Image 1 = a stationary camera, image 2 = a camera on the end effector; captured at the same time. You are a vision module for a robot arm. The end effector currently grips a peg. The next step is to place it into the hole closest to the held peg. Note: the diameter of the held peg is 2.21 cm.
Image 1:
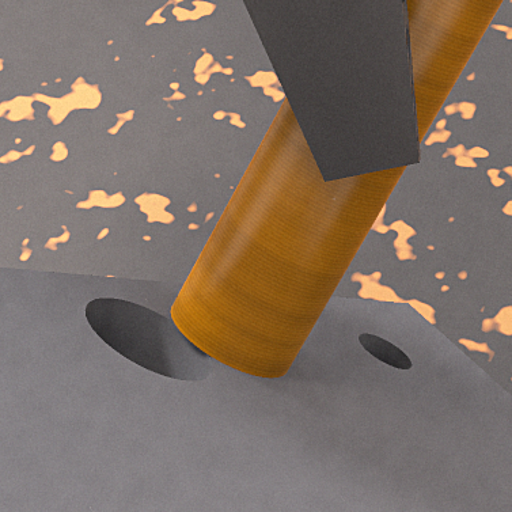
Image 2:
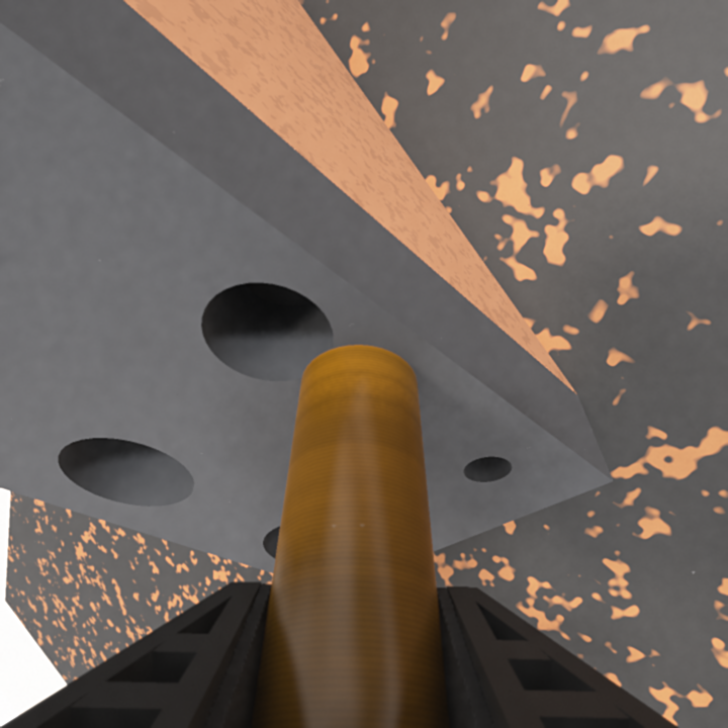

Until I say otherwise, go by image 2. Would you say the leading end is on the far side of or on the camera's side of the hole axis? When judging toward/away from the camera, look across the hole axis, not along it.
far side
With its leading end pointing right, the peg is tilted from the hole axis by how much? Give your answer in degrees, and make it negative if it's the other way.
0
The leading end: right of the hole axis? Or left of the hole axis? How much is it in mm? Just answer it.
right, 17.3 mm
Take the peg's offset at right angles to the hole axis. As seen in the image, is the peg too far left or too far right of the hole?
Too far right
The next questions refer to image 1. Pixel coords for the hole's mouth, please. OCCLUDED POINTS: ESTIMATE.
(149, 338)
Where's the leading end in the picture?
(230, 338)
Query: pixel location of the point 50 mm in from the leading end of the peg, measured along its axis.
(375, 80)
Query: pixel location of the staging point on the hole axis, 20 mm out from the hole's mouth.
(206, 233)
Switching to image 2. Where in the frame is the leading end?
(359, 387)
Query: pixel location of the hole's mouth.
(268, 337)
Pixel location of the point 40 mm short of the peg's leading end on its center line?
(353, 614)
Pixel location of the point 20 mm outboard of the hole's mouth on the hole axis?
(246, 431)
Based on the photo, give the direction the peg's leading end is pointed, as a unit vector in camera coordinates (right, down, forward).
[0.01, -0.72, 0.69]
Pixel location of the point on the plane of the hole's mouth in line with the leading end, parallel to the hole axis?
(359, 386)
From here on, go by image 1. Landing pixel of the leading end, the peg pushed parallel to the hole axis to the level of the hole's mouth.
(229, 339)
